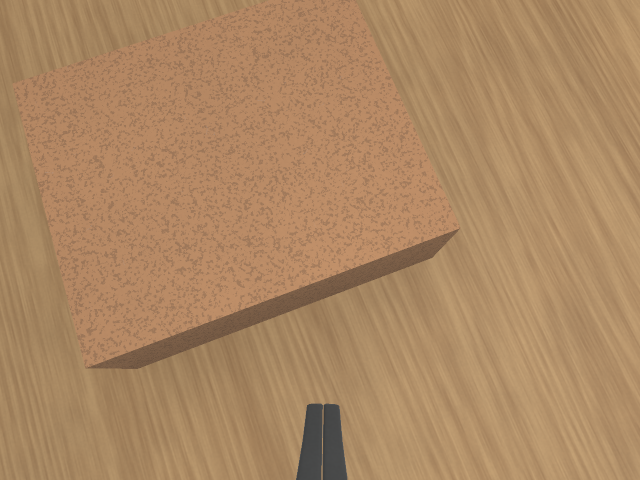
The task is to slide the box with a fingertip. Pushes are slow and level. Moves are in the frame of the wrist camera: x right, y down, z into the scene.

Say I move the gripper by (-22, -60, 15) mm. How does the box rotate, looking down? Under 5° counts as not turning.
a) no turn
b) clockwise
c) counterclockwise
a

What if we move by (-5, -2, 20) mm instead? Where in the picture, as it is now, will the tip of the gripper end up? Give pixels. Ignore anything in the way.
(304, 384)

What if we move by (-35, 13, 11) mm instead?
(199, 448)
